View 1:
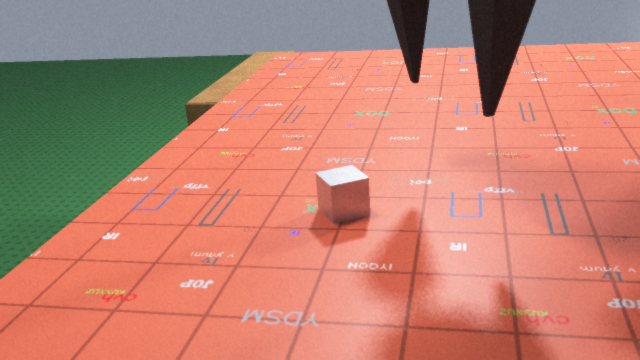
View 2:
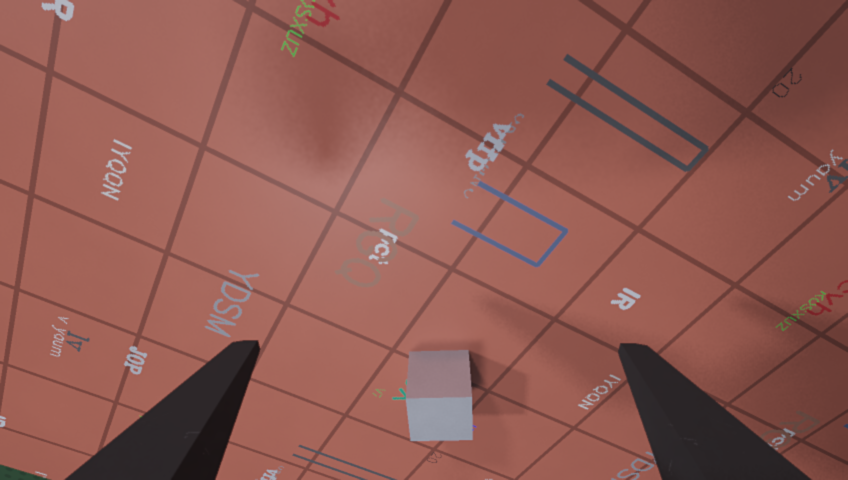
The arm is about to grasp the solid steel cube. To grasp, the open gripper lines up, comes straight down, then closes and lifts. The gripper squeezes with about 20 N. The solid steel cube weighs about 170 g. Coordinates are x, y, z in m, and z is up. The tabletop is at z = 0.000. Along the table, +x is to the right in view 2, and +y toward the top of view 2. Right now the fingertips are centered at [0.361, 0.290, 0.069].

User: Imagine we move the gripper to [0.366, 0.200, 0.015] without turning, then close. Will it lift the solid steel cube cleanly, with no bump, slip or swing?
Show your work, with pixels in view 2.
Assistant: Open fingertips: [340, 407] and [550, 409]
Their height above the table: 0.015 m
Way in: clear.
The fingers overlap it by 0.013 m from their tips.
Width at the pads: 0.027 m
Once gripped, the pads press on it head-on.
Weight: about 170 g
Center of mass: [440, 394], 0.009 m horizontally from the middle of where it's gripped
The pads can hold that.
Answer: Yes

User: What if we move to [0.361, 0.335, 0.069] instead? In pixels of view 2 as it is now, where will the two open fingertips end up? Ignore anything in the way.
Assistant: [225, 199] and [660, 199]

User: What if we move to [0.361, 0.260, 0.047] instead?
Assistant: [295, 363] and [578, 366]

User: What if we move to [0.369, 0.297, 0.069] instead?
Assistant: [284, 326] and [654, 328]

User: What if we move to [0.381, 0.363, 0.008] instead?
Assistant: [347, 27] and [670, 24]

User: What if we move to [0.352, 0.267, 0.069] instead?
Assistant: [243, 402] and [571, 406]

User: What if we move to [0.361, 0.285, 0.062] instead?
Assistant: [271, 341] and [606, 343]
